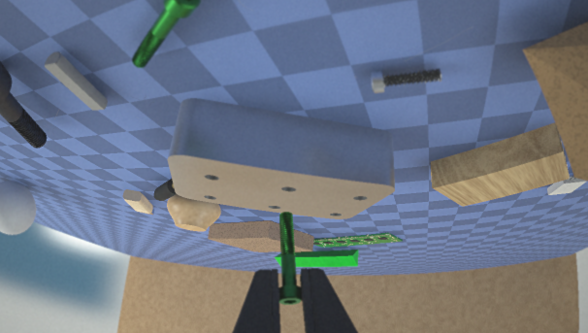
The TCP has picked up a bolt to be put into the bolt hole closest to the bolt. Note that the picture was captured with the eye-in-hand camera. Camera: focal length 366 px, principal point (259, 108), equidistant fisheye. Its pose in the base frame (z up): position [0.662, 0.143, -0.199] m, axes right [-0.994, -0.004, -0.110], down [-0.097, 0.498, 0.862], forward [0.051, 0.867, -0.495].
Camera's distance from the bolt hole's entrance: 13.7 cm

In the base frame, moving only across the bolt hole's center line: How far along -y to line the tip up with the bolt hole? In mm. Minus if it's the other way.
-0.1
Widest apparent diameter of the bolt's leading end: 13 px
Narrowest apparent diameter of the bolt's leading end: 7 px

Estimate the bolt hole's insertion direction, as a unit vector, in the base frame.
[0.00, 0.00, -1.00]
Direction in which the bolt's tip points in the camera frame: [0.00, -0.66, 0.75]
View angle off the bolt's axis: 58°

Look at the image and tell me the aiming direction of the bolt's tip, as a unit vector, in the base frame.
[0.10, 0.32, -0.94]
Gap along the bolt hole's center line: 9.9 mm

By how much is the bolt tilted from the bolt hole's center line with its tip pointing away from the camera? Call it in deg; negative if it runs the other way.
19
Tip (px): (285, 214)

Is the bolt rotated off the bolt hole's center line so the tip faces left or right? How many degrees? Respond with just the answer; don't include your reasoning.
Left, 7°

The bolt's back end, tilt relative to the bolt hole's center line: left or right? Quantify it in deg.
Right, 7°
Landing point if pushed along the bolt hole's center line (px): (288, 189)
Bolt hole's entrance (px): (288, 189)
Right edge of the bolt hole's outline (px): (296, 189)
